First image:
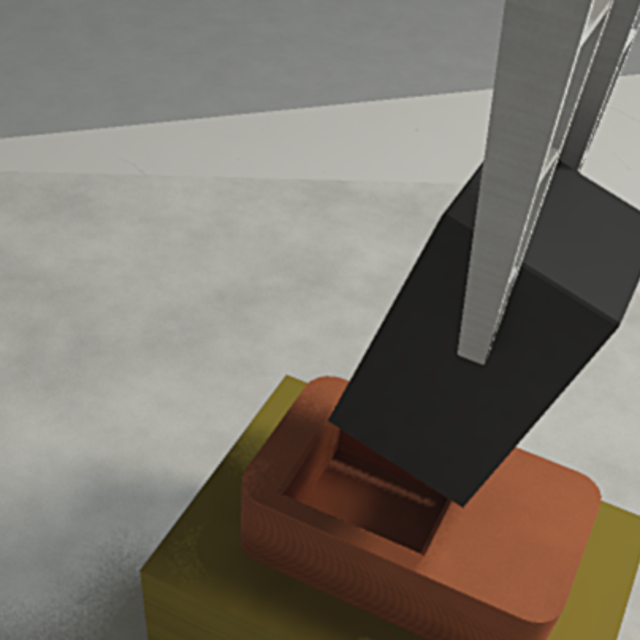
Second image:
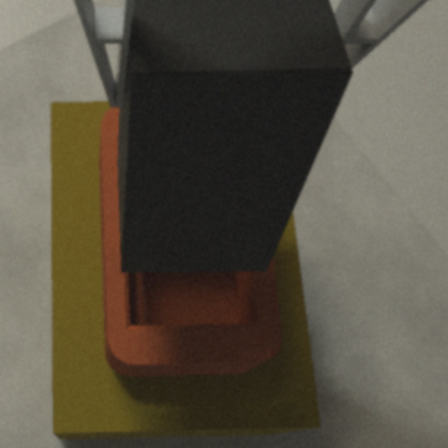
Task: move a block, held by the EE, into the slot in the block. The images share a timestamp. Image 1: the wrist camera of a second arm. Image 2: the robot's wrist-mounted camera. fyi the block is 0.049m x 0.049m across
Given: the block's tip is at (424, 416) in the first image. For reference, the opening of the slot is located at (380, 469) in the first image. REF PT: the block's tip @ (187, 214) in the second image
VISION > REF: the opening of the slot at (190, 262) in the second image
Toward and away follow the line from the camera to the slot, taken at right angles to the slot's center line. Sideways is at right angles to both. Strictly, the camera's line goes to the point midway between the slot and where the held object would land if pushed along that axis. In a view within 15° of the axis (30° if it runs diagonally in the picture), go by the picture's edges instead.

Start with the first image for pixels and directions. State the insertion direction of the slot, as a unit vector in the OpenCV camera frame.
[-0.08, 0.65, 0.75]
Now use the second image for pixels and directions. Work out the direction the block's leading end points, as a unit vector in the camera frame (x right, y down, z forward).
[0.02, 0.52, 0.85]
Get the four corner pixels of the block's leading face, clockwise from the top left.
(119, 165), (245, 163), (263, 270), (123, 271)
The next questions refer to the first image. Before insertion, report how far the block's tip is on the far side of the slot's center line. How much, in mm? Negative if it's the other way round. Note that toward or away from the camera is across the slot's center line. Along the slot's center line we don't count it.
3
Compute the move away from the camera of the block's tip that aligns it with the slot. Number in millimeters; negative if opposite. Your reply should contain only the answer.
-3
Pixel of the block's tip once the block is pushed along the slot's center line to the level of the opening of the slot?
(410, 470)
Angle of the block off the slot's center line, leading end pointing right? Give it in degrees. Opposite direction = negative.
-14
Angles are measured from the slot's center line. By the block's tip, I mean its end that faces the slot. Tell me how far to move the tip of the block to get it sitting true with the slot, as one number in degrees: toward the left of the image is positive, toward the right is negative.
-14°
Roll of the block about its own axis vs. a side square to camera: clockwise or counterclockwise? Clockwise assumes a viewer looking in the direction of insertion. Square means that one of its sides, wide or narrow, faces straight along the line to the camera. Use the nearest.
Counterclockwise
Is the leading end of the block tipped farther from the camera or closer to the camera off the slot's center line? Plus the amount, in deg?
Farther, 2 degrees
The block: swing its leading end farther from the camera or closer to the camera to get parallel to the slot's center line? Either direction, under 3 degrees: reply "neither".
neither
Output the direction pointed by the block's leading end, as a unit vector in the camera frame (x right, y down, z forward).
[-0.31, 0.55, 0.77]
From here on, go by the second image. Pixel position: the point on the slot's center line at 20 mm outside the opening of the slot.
(199, 245)
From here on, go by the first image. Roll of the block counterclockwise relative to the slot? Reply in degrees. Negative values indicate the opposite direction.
-1
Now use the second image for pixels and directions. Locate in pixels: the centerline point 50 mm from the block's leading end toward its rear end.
(207, 110)
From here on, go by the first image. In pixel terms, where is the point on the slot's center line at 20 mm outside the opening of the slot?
(388, 430)
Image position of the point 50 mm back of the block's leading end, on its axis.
(495, 312)
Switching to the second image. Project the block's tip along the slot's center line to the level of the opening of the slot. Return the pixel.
(176, 240)
